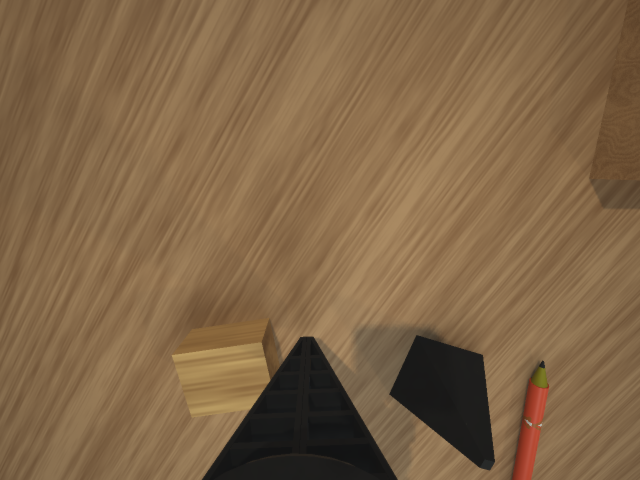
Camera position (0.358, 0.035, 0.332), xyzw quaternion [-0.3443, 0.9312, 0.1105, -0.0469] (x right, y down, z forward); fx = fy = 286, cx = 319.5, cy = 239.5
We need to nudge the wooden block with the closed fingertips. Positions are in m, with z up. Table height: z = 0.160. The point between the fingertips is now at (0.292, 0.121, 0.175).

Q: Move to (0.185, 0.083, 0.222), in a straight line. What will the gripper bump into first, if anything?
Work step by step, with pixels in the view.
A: Path of the gripper's tip: (307, 348) to (517, 477)
Height above the table: 0.015 m to 0.062 m
After 0.087 m, a finger hits the plastic pyramid at (452, 445).
Answer: The plastic pyramid
